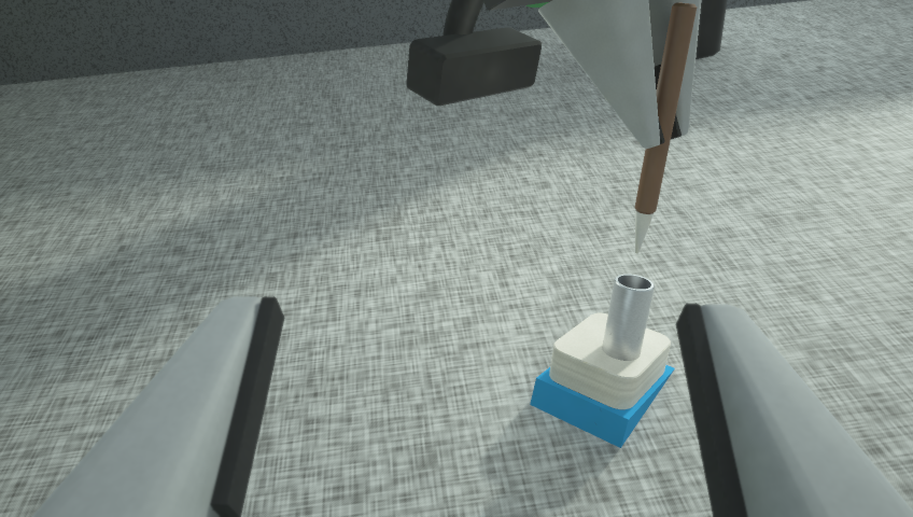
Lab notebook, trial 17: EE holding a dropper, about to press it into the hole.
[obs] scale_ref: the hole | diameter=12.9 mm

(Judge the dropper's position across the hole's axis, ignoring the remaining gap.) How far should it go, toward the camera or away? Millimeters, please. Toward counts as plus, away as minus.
+8.1 mm
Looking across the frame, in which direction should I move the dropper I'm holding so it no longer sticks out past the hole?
To the right.
